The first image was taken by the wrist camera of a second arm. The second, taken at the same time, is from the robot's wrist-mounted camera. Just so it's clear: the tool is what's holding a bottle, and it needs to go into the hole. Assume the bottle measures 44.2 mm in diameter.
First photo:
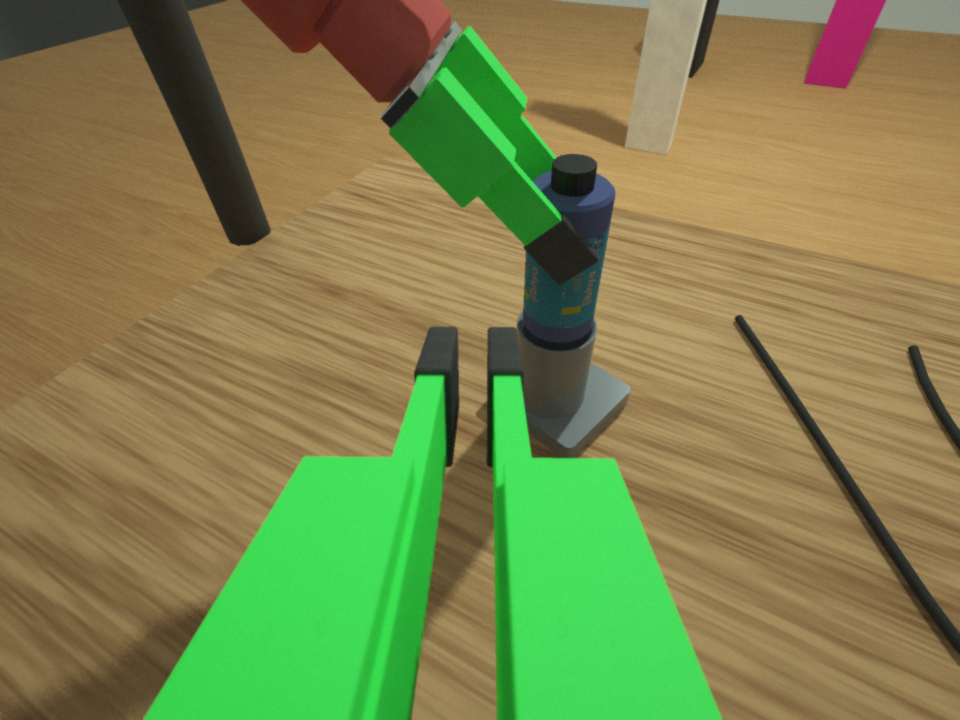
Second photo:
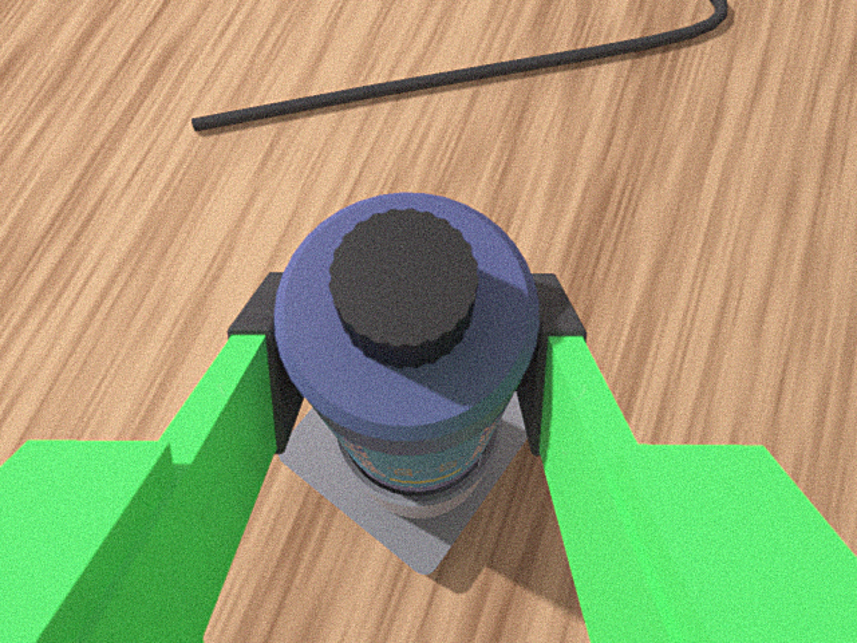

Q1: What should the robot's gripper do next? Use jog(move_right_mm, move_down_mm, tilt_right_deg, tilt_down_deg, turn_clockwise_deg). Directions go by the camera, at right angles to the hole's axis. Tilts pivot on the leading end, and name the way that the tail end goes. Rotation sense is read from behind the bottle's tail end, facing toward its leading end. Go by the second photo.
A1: jog(-0.1, 0.2, 0, 0, 0)
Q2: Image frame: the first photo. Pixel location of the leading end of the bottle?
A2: (557, 320)
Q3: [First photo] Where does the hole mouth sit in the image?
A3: (556, 324)
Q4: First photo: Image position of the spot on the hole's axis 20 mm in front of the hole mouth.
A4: (559, 300)
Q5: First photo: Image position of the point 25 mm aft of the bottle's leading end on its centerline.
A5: (560, 289)
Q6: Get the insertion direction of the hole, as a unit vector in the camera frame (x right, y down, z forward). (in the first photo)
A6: [0.02, 0.70, 0.72]
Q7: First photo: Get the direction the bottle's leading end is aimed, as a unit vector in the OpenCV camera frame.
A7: [0.02, 0.70, 0.72]
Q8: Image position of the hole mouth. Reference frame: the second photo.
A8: (416, 417)
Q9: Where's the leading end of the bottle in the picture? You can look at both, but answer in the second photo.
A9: (416, 414)
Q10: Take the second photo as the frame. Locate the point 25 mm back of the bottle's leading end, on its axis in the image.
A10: (414, 395)
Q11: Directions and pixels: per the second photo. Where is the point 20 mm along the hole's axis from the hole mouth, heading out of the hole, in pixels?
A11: (415, 402)
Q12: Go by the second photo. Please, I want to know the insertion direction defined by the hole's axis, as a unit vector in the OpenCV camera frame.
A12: [0.01, 0.34, 0.94]
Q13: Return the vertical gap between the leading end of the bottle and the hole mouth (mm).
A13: 3.1
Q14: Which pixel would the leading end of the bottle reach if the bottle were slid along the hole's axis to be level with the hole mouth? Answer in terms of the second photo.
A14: (416, 416)
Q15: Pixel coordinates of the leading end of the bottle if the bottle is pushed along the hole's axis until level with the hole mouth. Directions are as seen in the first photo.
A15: (557, 324)
